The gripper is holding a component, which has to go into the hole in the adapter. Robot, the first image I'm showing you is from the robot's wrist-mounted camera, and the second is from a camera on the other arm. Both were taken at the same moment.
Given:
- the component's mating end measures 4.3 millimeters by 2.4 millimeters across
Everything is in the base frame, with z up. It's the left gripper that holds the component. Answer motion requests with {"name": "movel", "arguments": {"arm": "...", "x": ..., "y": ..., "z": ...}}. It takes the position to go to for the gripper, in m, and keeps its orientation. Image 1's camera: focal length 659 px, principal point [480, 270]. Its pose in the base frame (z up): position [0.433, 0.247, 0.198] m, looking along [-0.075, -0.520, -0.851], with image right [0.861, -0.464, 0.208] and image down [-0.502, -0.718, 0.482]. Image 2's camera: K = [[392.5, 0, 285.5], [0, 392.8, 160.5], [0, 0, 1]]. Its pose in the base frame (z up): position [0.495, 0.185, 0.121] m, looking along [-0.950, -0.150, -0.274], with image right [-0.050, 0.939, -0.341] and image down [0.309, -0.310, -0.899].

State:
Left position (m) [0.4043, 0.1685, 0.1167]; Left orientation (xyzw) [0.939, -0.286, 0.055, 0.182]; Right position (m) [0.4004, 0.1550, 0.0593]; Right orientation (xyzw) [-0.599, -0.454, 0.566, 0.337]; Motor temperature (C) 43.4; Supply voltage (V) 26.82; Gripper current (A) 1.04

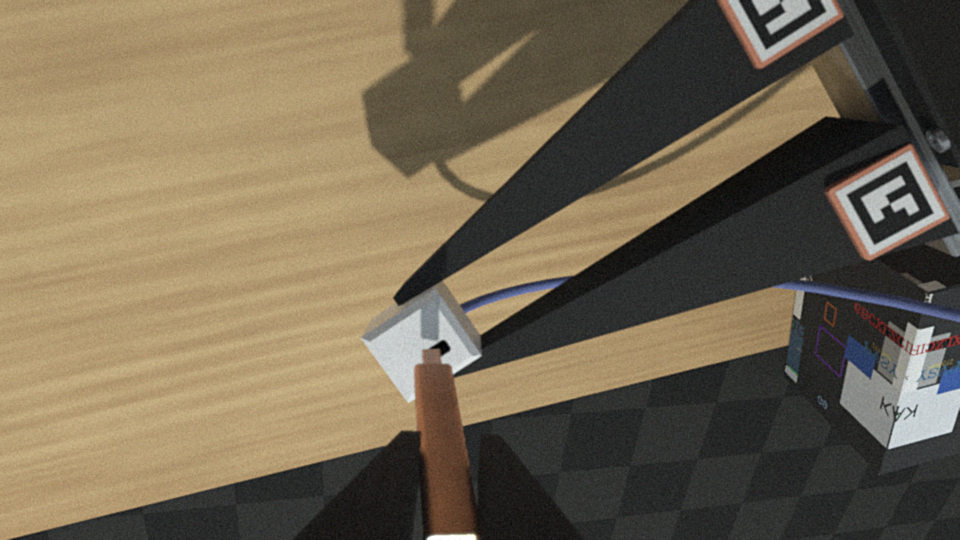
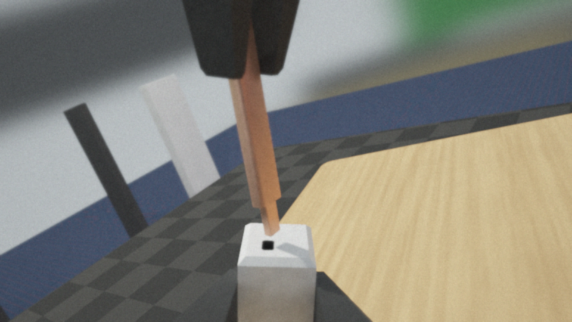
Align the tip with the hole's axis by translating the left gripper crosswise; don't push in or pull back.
{"name": "movel", "arguments": {"arm": "left", "x": 0.4057, "y": 0.1675, "z": 0.1171}}
